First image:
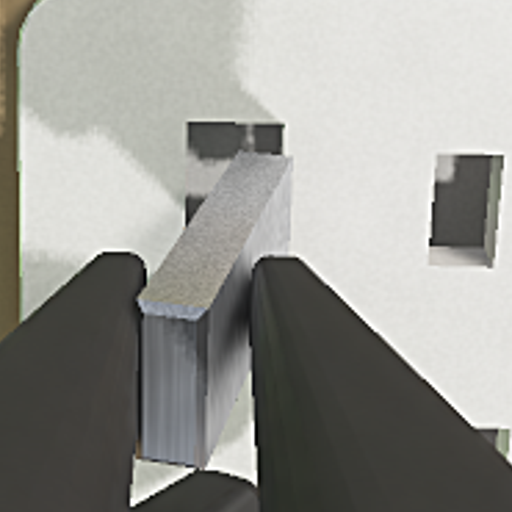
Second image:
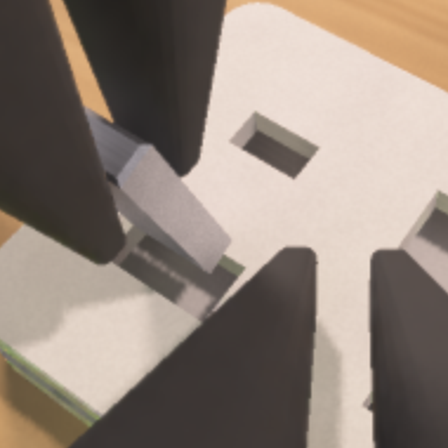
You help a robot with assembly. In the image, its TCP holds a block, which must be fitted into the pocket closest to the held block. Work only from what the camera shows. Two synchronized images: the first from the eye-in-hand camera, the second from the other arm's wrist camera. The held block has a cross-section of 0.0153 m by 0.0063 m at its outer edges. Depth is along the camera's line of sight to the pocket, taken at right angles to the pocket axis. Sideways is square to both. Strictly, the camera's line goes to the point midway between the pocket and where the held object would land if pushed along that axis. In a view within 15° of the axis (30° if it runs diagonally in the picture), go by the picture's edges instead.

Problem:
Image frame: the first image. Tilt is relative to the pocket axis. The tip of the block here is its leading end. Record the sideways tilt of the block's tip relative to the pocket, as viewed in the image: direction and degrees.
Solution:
Right, 13°
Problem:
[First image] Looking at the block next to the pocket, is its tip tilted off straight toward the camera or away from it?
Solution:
Its tip is tilted off away from the camera.
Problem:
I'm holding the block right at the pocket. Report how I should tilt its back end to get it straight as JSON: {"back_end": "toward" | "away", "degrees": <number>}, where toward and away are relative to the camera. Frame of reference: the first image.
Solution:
{"back_end": "away", "degrees": 2}
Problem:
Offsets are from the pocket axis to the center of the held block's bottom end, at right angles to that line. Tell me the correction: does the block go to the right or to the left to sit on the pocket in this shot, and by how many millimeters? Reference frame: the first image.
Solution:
To the left, 3.6 millimeters
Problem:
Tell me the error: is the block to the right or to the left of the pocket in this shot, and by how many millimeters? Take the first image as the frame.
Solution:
To the right, 3.6 millimeters
